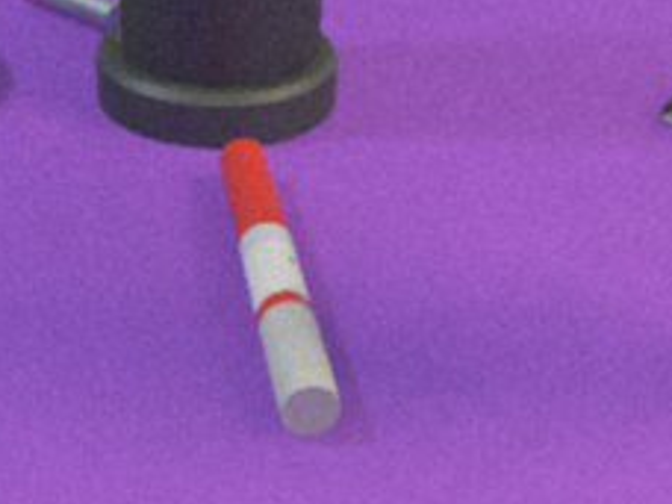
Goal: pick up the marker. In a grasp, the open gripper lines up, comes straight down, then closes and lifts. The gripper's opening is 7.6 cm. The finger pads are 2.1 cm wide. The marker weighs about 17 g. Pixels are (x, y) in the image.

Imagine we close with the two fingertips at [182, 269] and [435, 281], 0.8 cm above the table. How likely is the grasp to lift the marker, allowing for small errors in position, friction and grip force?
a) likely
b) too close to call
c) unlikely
b
